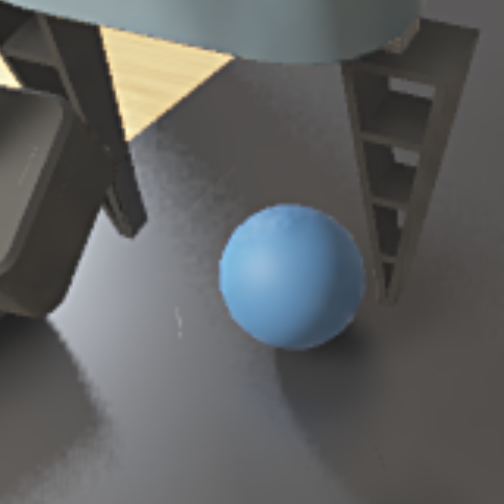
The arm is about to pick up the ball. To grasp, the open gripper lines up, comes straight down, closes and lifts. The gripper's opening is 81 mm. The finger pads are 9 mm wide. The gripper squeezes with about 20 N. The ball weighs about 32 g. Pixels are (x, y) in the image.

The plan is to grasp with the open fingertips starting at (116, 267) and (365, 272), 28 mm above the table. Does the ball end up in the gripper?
Yes.
